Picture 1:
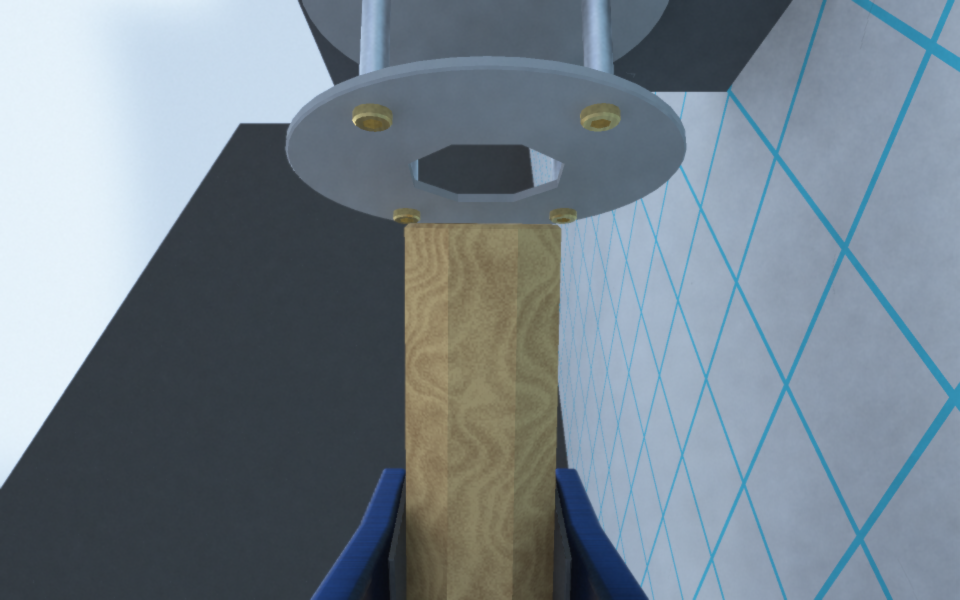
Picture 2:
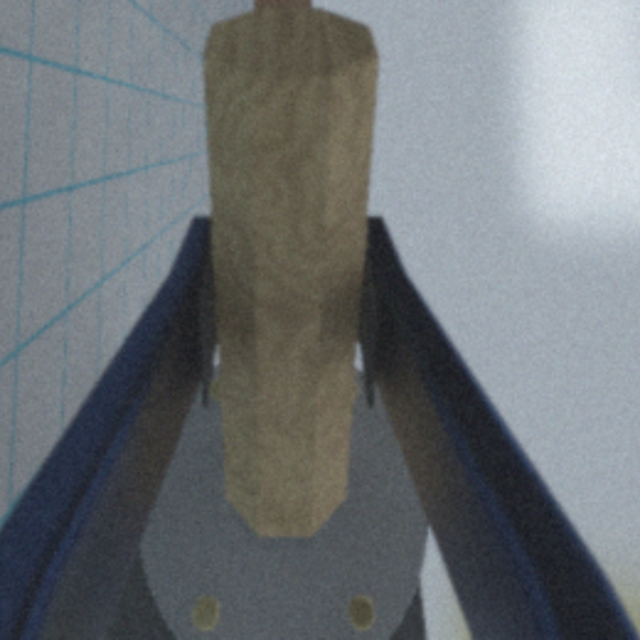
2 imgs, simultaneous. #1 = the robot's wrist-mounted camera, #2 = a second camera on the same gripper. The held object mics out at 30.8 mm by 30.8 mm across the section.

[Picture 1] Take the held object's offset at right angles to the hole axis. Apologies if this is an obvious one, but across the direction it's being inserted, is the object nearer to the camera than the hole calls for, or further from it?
nearer

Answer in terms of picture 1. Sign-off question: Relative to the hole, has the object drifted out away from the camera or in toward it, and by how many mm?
In toward the camera, 1.1 mm

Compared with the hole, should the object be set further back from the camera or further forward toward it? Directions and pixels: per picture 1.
Further back

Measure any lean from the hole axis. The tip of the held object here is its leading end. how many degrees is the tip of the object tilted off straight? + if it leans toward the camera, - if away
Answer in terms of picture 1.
+18°

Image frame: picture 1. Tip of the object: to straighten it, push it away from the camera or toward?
Away

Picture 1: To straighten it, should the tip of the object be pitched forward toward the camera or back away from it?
The tip should be pitched back away from the camera.

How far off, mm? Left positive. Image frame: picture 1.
0.6 mm

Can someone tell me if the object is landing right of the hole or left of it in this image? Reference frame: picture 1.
It's landing left of it.
